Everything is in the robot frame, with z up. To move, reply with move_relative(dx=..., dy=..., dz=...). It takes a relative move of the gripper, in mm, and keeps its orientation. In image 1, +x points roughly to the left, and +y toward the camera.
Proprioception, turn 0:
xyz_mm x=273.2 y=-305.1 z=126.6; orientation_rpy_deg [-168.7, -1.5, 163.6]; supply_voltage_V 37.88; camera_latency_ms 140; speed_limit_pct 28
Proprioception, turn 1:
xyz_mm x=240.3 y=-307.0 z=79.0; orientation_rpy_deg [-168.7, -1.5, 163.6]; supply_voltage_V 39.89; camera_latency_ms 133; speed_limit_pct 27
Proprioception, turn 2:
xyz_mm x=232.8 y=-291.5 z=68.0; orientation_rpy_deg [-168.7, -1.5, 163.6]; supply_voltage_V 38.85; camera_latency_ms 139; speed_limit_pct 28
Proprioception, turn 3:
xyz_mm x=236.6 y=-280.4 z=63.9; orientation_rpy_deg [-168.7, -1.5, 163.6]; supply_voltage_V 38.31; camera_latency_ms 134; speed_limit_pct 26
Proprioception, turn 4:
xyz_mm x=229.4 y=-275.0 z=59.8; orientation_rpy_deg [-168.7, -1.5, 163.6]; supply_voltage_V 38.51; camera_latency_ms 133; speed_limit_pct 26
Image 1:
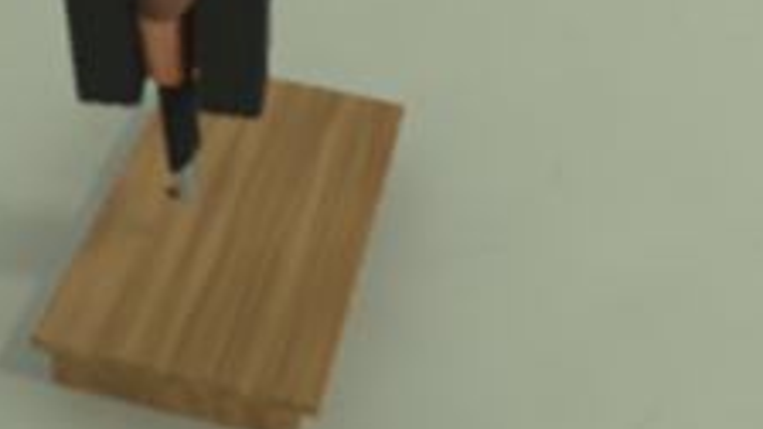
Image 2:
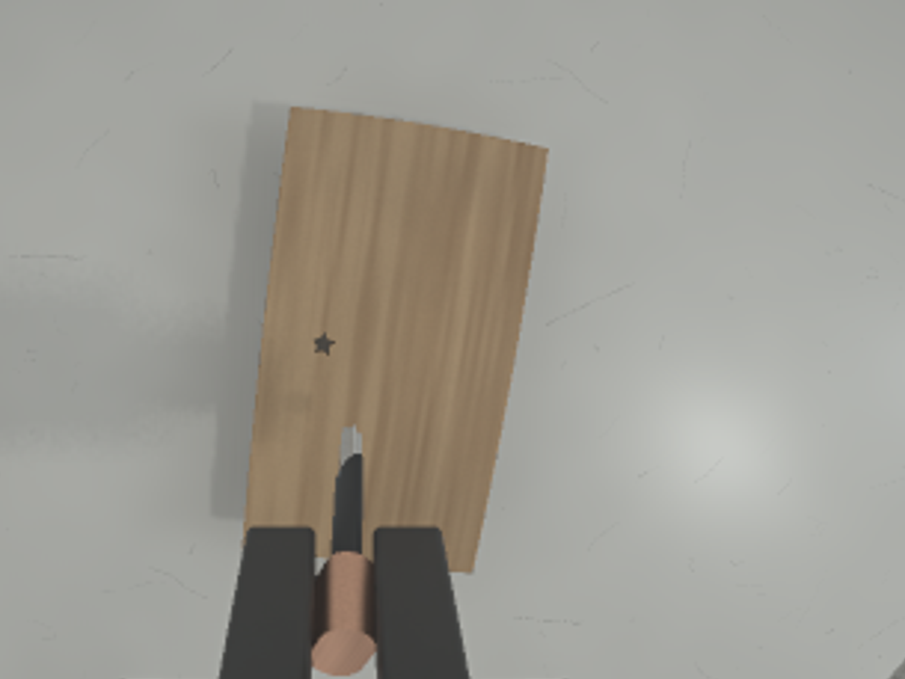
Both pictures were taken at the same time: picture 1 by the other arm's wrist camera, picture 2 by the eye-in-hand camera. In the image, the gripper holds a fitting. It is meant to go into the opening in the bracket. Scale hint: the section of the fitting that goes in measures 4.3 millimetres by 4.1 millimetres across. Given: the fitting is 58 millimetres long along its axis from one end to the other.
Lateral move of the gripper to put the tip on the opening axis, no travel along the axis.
move_relative(dx=0.7, dy=-17.4, dz=0.0)
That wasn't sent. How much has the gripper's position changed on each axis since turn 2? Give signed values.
x=-3.4 y=16.5 z=-8.2
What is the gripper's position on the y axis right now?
-275.0
